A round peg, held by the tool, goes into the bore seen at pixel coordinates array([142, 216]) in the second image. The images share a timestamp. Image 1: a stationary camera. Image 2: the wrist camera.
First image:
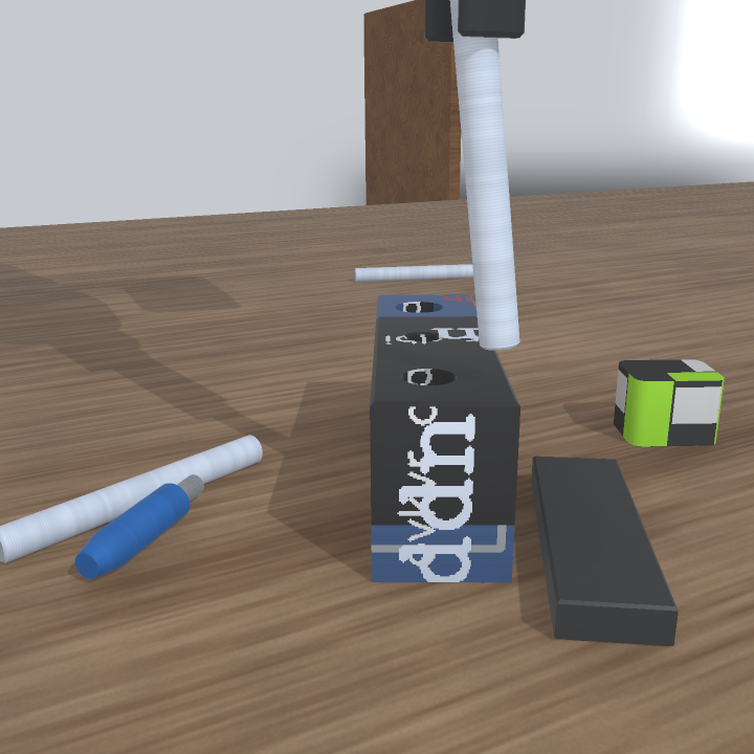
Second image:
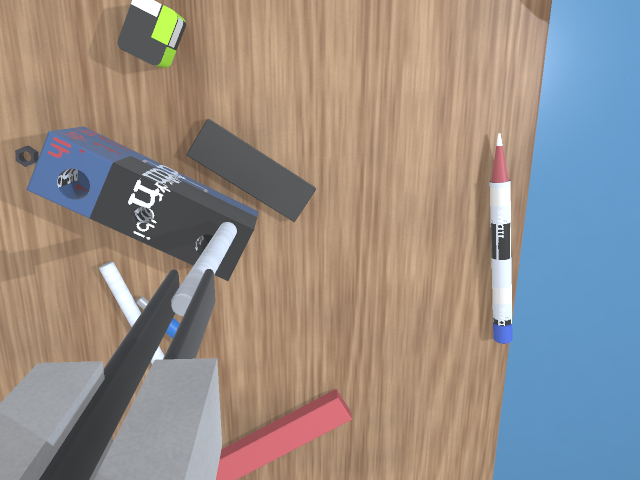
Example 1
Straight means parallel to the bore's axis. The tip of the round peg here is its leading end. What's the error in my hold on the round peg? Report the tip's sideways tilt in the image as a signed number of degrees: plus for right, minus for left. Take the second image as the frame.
5°
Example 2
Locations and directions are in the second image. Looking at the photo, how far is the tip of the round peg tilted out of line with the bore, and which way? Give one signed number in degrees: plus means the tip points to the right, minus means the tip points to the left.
5°
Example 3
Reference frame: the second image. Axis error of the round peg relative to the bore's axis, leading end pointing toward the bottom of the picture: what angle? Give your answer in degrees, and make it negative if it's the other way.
-4
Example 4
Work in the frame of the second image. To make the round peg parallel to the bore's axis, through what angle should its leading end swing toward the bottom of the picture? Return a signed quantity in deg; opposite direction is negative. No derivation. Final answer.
4
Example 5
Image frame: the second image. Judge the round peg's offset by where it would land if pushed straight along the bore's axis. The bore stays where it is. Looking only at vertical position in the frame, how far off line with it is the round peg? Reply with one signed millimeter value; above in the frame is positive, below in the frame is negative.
-5.4 mm
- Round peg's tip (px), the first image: (499, 345)
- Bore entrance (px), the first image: (423, 336)
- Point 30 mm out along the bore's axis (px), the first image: (424, 222)
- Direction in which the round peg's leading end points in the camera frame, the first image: [0.12, 0.96, 0.27]
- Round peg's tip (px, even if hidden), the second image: (228, 230)
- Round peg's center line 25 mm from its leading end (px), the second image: (216, 249)
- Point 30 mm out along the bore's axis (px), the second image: (122, 232)
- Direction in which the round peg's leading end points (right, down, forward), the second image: [0.02, -0.35, 0.94]
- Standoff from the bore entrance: 8.7 mm
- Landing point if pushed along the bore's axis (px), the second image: (230, 225)
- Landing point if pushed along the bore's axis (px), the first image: (498, 384)
